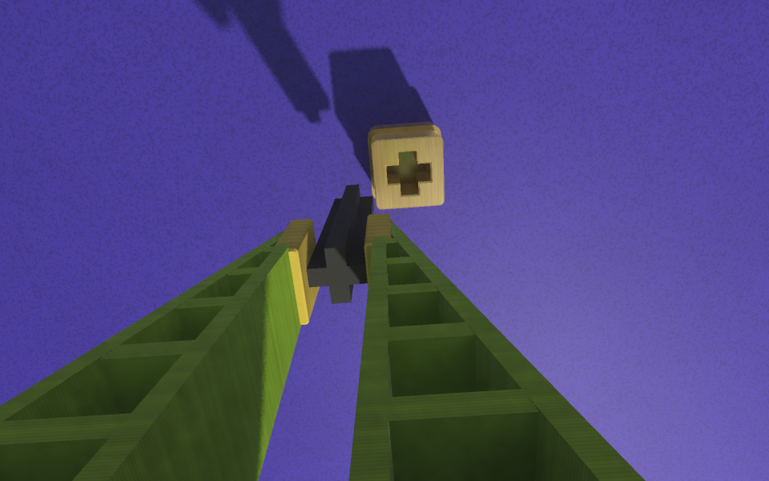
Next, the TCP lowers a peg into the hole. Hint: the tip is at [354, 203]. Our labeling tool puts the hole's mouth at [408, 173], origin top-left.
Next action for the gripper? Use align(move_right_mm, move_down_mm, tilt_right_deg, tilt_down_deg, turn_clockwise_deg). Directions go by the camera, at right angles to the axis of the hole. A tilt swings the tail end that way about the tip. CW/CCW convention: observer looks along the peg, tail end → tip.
align(20.5, -10.9, 0, 0, 0)
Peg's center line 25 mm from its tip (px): [349, 223]
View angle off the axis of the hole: 12°
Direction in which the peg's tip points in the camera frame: [-0.01, -0.35, 0.94]
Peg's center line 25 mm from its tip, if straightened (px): [349, 223]
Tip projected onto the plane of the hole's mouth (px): [354, 202]
